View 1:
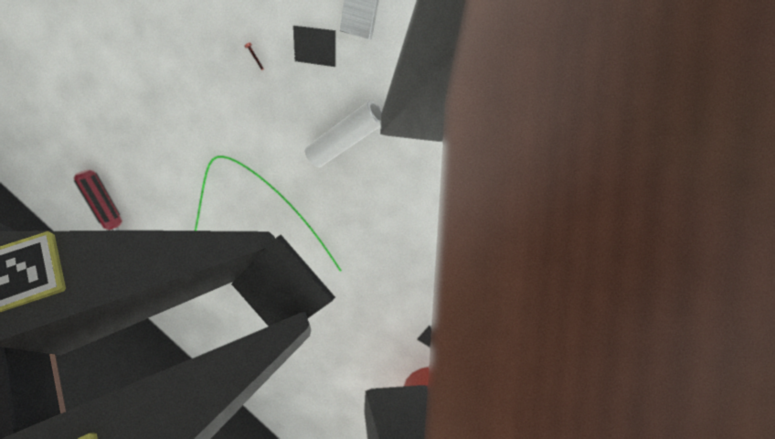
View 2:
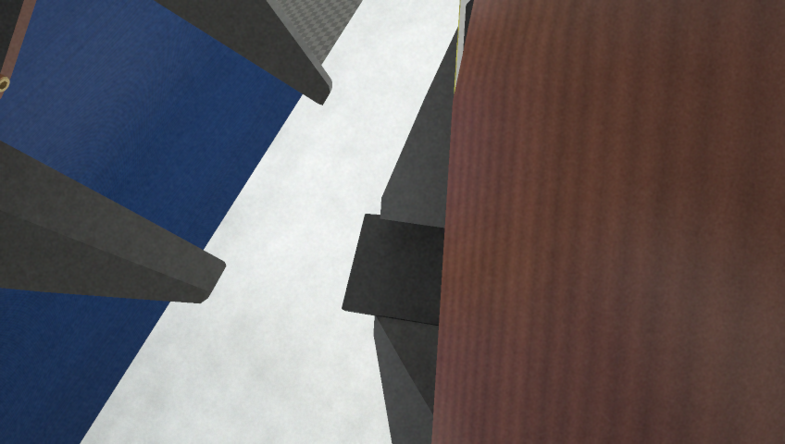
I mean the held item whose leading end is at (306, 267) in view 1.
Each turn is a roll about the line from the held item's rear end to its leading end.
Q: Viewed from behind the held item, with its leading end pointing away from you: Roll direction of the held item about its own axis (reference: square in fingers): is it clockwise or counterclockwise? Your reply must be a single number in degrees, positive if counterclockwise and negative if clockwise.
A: -23.8
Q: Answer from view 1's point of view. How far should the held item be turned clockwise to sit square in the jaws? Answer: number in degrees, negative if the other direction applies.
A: 23.8
